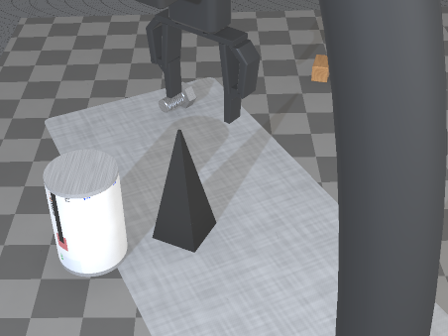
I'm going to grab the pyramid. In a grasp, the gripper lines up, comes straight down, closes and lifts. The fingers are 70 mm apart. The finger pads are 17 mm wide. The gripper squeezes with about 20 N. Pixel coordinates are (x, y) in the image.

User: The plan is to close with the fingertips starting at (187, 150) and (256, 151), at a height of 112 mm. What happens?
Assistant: A finger hits the pyramid on the way in.
